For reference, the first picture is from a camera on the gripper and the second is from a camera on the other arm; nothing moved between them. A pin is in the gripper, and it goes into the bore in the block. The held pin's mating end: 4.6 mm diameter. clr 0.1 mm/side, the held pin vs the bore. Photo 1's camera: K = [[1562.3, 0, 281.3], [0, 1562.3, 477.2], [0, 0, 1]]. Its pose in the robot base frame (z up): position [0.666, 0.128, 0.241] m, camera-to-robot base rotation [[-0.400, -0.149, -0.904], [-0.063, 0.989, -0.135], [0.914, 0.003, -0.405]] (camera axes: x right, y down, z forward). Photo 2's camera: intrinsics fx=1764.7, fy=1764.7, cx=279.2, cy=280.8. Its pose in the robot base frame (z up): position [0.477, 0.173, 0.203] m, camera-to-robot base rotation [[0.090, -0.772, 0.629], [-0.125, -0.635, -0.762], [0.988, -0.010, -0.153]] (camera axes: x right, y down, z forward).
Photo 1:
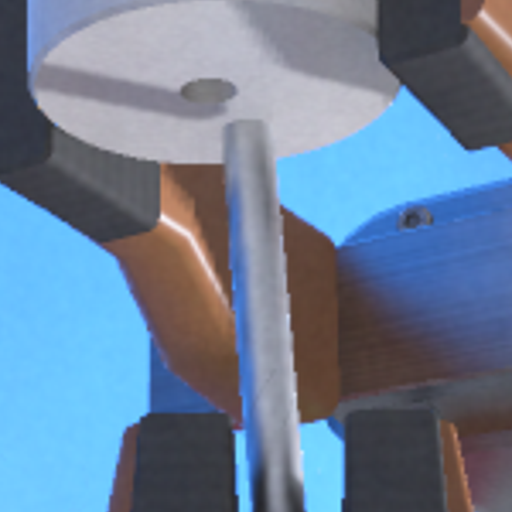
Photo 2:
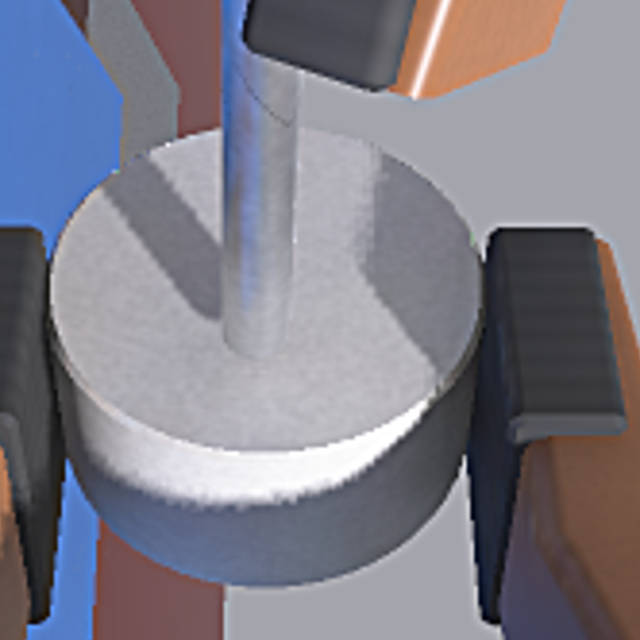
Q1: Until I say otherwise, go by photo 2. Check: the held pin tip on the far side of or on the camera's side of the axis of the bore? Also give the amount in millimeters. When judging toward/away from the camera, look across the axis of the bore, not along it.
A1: 6.3 mm to the camera's side

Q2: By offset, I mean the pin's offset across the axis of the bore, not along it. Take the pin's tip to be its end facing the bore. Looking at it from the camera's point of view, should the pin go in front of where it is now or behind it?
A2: behind
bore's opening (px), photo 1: (208, 91)
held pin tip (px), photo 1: (246, 129)
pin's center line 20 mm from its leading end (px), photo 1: (265, 353)
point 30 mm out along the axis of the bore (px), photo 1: (220, 442)
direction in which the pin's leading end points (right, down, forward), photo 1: [-0.08, -0.98, 0.18]
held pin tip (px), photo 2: (255, 331)
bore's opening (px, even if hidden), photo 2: (256, 271)
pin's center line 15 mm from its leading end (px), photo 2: (259, 185)
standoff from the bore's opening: 1.1 mm
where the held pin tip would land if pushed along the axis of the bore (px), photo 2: (255, 341)
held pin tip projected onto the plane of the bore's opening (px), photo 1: (246, 118)
